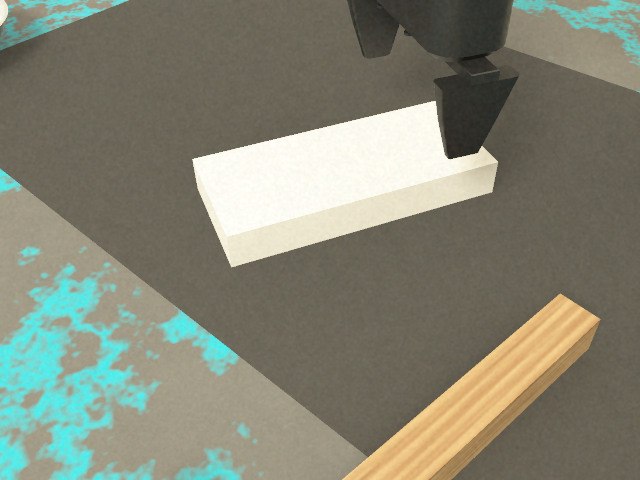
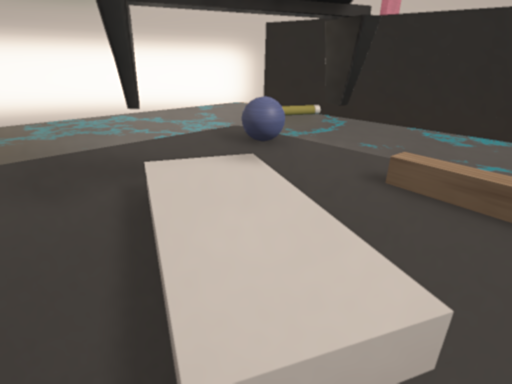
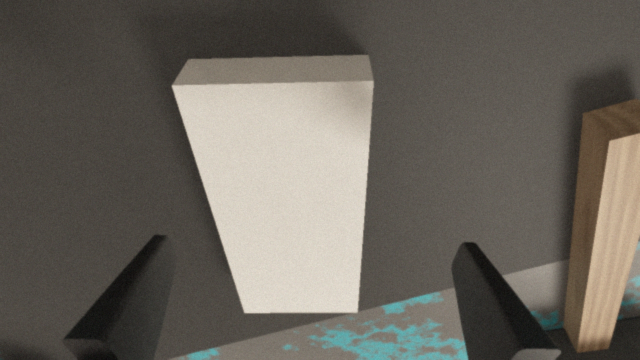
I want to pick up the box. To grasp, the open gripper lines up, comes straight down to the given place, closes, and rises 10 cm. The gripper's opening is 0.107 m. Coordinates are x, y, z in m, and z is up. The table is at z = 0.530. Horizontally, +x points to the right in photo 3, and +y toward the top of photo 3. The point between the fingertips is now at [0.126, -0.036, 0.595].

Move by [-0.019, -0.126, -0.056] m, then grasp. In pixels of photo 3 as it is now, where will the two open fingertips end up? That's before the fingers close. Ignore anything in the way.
[216, 295] and [366, 298]

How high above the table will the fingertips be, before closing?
0.009 m

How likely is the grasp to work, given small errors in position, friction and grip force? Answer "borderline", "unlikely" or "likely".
likely

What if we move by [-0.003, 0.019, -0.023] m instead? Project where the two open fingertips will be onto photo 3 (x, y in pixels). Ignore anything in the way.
[170, 171] and [443, 178]

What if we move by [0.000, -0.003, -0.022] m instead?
[191, 211] and [440, 217]

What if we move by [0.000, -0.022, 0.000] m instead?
[187, 280] and [443, 286]

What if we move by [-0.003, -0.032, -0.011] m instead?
[192, 272] and [425, 277]

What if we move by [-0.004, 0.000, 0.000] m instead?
[162, 247] and [444, 254]

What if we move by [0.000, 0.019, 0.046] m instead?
[99, 346] and [520, 355]
